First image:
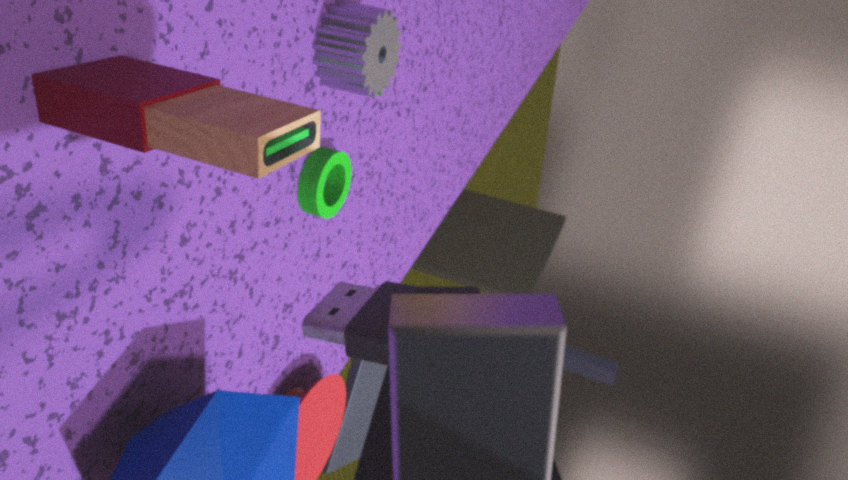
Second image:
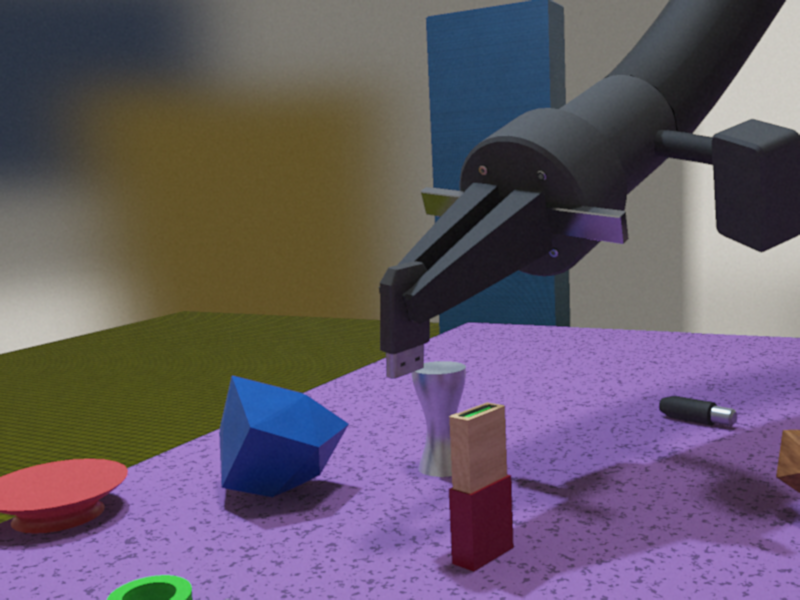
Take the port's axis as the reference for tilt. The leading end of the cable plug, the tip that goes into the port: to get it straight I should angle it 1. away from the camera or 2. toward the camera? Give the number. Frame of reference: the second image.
2

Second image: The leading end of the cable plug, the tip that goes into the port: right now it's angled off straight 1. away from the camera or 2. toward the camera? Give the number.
1

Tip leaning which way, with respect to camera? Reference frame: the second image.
Away from the camera.

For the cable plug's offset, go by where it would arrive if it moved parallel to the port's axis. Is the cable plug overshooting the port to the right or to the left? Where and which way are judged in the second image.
left

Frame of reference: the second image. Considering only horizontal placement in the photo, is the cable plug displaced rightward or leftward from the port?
It's displaced leftward.

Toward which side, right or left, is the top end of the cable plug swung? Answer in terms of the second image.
right

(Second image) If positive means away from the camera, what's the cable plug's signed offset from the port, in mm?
+28.0 mm

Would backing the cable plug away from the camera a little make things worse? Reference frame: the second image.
Yes
